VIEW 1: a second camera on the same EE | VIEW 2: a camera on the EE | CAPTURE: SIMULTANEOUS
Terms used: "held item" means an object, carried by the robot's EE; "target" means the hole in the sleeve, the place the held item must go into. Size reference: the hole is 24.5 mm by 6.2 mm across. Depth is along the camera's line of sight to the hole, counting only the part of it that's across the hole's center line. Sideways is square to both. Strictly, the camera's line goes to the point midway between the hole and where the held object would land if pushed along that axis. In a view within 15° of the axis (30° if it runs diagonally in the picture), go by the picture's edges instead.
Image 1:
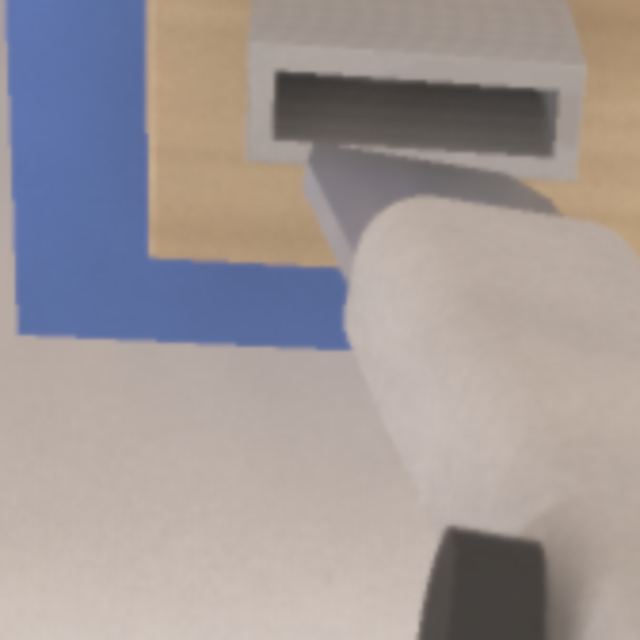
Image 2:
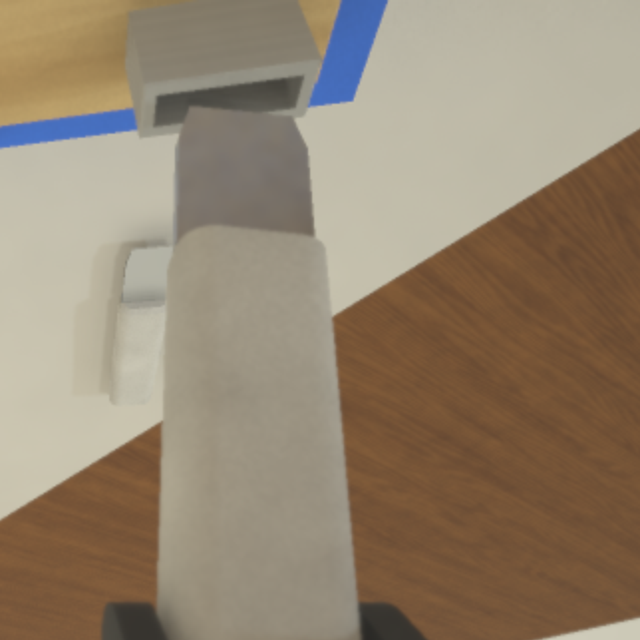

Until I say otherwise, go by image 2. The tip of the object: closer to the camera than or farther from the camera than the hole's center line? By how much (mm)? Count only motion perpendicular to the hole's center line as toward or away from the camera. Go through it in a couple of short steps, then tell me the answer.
Image 2: tip at (239,114), hole at (226,102)
Image 1: tip at (410,164), hole at (416,115)
Let g be the gap along the axis, d the offset away from image 2's camera, and s the offset to the right in image 2
s ≈ 1.4 mm
In image 2 it looks 2.6 mm out along the axis: 0.62 g + 0.79 d - 0.01 s = 2.6
In image 1 it looks 4.0 mm out along the axis: 0.32 g - 0.91 d + 0.25 s = 4.0
Solving: g = 6.4 mm, d = -1.7 mm
Answer: Closer, 1.7 mm

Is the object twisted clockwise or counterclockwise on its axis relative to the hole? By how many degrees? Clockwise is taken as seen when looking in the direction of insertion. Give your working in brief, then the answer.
Across its tip, its midline runs from (189,109) to (290,119)
Matched to the hole, that would run from (187,115) to (293,112)
So it's rolled about 9° clockwise
Answer: Clockwise, 9 degrees

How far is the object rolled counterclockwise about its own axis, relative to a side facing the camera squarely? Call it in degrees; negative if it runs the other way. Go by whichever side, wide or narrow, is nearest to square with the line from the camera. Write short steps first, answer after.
Across its tip, its midline runs from (189,109) to (290,119)
Square to the camera, that would run from (187,124) to (294,103)
So it's rolled about 20° clockwise
Answer: -20

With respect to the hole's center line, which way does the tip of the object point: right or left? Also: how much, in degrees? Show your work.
Tip at (239,114)
50 mm back along its center line: (246,360)
If it were straight, that would be at (311,349)
The difference has a component of 65.4 px left
At about 8.07 px/mm, that's 65.4 / 8.07 = 8.1 mm
Its rear end leans asin(8.1 / 50) = 9° that way, so its tip points right
Answer: Right, 9 degrees

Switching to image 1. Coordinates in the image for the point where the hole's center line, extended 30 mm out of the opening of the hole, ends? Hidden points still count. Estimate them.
(427,242)

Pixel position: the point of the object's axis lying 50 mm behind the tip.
(549,391)

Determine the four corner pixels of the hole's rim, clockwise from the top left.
(273,70), (559,90), (553,158), (272,140)

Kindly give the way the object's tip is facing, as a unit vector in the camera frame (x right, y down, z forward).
[-0.30, -0.46, 0.83]

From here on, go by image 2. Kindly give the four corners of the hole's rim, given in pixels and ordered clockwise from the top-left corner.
(156,95), (304,74), (295,108), (153,127)

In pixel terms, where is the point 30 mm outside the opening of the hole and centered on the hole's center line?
(262,223)

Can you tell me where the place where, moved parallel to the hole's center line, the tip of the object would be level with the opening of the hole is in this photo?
(232,89)

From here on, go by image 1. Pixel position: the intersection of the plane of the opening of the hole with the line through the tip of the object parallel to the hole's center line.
(408,138)
